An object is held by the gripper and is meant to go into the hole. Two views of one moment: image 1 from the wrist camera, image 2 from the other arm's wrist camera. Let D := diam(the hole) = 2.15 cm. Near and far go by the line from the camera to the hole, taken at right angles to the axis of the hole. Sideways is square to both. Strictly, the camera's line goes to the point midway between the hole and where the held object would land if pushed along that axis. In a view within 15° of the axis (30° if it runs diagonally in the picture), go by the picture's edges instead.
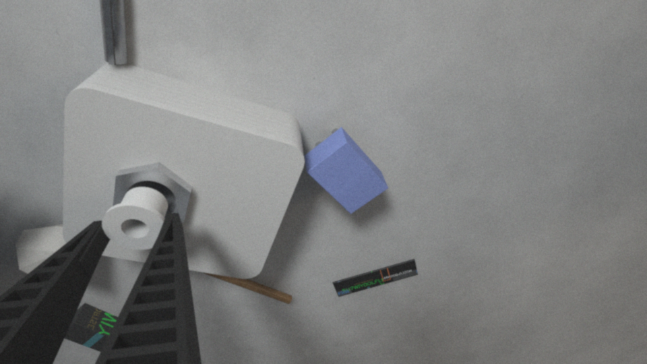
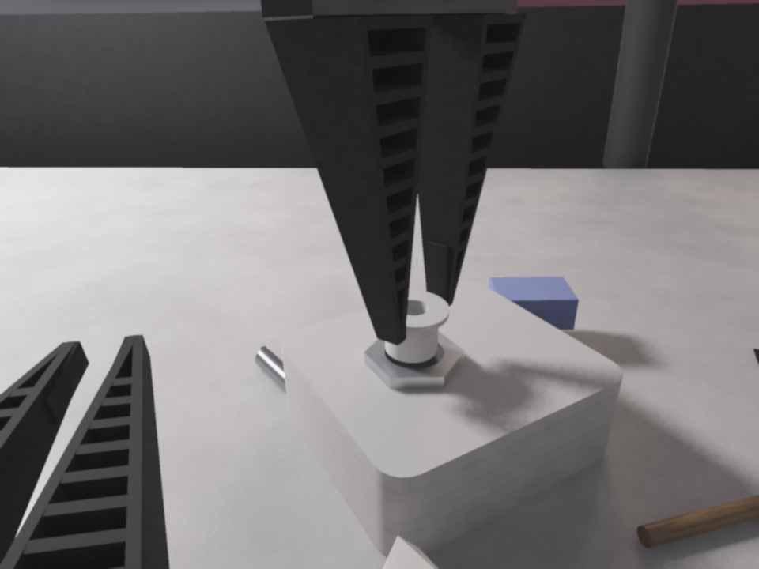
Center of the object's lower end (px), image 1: (146, 203)
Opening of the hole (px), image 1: (151, 200)
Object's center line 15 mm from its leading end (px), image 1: (136, 226)
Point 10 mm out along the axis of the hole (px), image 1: (145, 214)
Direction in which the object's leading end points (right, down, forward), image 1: [-0.10, -0.59, 0.80]
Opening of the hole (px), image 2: (414, 351)
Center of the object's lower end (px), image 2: (411, 347)
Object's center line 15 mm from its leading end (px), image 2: (412, 311)
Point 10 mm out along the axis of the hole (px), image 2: (414, 327)
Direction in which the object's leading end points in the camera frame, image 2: [-0.01, 0.88, 0.47]
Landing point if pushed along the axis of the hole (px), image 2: (411, 353)
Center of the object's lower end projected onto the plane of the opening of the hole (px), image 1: (147, 200)
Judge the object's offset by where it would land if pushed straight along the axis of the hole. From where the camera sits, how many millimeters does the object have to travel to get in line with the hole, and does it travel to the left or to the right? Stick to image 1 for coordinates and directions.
1.5 mm, to the right
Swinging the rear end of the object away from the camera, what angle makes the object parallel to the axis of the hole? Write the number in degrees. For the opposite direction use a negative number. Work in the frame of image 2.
+2
